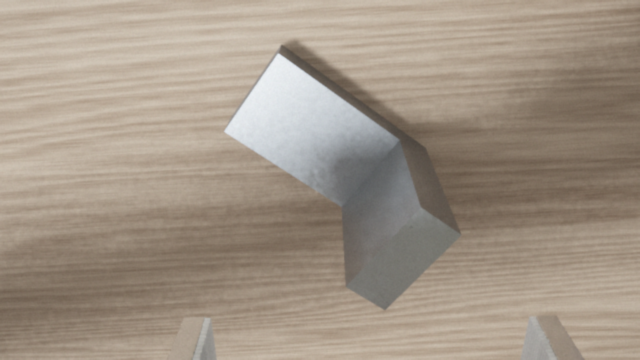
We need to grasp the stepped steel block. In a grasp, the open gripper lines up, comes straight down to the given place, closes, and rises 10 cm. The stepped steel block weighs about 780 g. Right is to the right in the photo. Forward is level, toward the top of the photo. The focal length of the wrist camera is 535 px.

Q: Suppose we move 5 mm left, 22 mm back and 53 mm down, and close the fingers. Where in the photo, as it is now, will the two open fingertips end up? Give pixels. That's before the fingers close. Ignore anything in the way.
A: (231, 284) and (456, 283)

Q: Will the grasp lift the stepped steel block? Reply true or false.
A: false

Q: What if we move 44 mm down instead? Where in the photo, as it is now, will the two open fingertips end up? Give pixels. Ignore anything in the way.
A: (236, 252) and (484, 251)

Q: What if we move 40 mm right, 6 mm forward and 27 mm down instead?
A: (349, 268) and (623, 266)
